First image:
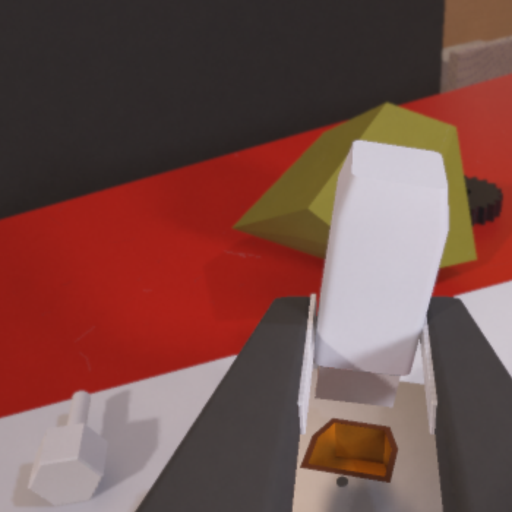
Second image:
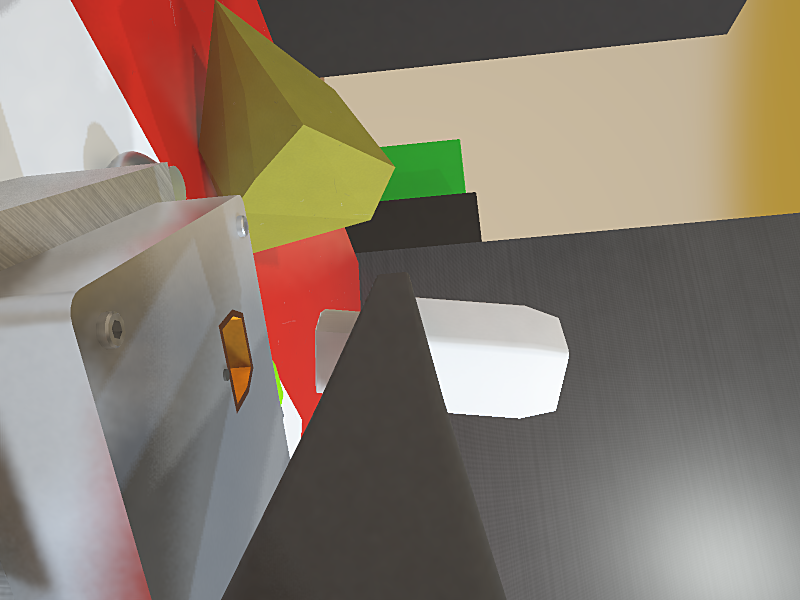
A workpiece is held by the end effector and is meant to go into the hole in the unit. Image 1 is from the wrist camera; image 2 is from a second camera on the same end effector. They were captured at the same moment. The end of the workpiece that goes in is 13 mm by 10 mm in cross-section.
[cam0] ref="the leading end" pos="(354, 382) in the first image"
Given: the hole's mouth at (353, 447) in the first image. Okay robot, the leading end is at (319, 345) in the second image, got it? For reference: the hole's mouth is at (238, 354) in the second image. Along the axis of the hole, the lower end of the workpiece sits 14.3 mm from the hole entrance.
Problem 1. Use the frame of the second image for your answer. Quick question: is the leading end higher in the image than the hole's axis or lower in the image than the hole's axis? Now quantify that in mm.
Higher, 0.4 mm
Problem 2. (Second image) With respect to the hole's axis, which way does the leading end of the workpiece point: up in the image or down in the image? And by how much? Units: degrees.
Up, 9°
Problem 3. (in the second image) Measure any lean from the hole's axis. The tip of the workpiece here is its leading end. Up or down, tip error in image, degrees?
Up 9°
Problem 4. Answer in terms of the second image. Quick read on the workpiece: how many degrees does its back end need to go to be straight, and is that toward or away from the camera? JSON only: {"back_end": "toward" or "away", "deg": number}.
{"back_end": "toward", "deg": 3}
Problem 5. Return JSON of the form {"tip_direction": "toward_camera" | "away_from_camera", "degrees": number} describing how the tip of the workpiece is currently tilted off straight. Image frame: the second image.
{"tip_direction": "toward_camera", "degrees": 3}
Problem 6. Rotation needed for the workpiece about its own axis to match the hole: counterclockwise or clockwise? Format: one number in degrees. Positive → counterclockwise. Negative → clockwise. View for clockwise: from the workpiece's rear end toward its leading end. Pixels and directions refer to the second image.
-12
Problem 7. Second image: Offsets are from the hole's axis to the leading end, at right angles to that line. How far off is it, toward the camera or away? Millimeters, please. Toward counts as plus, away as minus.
-1.2 mm
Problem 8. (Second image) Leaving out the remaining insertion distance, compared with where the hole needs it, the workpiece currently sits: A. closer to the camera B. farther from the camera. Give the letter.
B
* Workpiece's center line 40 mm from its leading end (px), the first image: (396, 174)
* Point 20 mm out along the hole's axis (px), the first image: (351, 360)
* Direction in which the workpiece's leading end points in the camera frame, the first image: [-0.16, 0.82, 0.55]
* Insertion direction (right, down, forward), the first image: [0.00, 0.86, 0.52]
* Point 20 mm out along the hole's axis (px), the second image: (351, 345)
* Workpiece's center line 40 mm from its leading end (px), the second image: (546, 363)
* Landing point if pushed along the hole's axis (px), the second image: (240, 352)
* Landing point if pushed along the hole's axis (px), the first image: (355, 442)
